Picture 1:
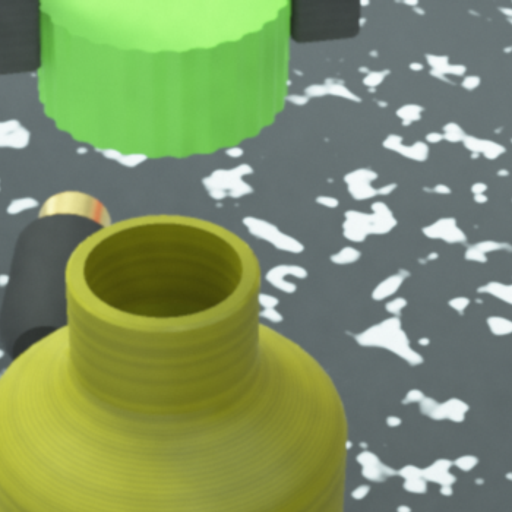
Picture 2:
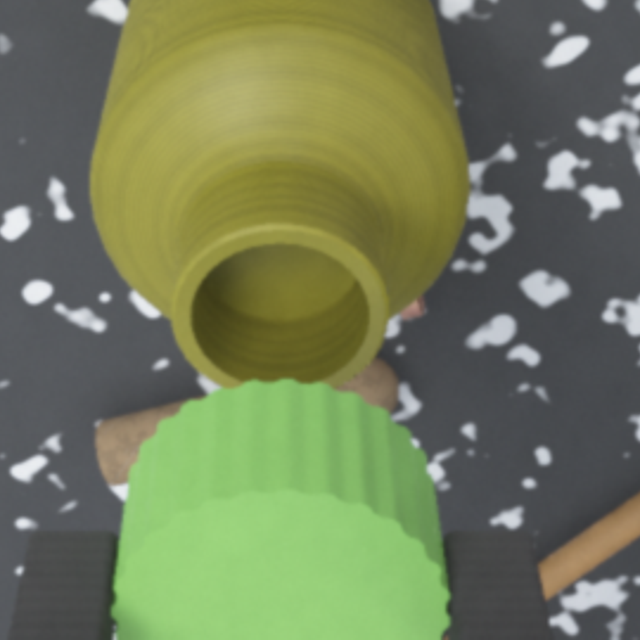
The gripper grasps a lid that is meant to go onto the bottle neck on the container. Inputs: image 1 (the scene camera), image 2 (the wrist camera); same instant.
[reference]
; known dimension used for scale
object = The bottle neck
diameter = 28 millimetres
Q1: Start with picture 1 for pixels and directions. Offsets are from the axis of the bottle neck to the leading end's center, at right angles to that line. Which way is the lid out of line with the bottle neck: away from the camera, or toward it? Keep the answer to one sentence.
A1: It is out of line toward the camera.
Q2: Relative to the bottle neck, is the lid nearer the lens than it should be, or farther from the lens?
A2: Nearer
